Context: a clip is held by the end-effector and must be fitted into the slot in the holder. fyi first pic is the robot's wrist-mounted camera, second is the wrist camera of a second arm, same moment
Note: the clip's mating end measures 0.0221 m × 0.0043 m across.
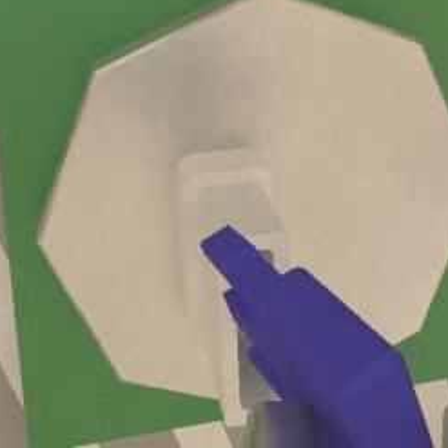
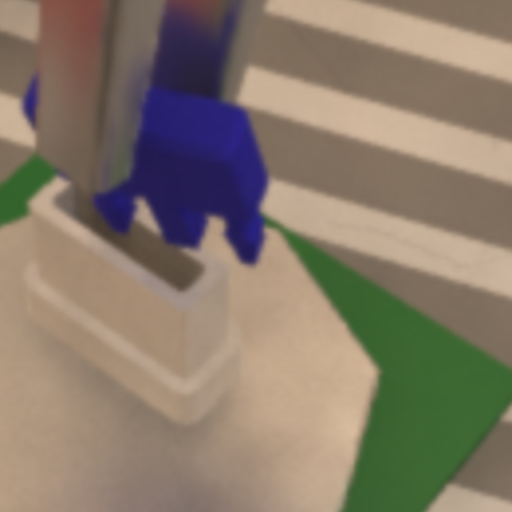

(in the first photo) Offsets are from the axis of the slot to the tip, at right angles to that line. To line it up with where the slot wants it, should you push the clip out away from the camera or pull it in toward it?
Push out

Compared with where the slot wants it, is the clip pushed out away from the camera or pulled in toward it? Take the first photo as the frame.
Pulled in

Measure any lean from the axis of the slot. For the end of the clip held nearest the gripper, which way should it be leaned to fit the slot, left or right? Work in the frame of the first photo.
left

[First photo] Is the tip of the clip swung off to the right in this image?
No.

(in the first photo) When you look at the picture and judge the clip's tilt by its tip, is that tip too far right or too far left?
The tip is too far left.

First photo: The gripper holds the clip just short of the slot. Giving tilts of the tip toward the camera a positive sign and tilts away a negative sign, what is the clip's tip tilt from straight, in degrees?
+6°

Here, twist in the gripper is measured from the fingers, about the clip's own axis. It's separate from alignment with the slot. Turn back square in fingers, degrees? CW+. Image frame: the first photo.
+21°

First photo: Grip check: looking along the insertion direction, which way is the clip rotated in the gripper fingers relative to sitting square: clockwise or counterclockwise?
Counterclockwise

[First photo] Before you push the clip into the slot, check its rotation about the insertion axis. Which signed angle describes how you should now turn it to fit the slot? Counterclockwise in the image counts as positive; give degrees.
-19°

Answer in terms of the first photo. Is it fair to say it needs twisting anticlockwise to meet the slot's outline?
No

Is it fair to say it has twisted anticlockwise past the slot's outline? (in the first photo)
Yes
